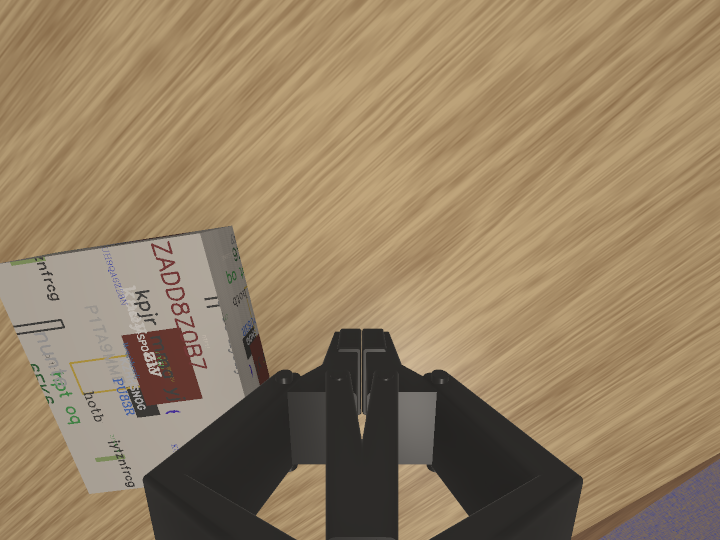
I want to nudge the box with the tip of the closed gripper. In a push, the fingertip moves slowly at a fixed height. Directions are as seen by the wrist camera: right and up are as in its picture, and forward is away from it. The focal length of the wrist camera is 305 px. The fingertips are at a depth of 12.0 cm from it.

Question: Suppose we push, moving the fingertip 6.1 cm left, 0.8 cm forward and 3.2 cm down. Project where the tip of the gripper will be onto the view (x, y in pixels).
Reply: (215, 428)

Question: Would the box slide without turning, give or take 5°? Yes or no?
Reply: No

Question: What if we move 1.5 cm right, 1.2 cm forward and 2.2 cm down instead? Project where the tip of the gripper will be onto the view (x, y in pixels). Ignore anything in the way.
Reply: (396, 402)
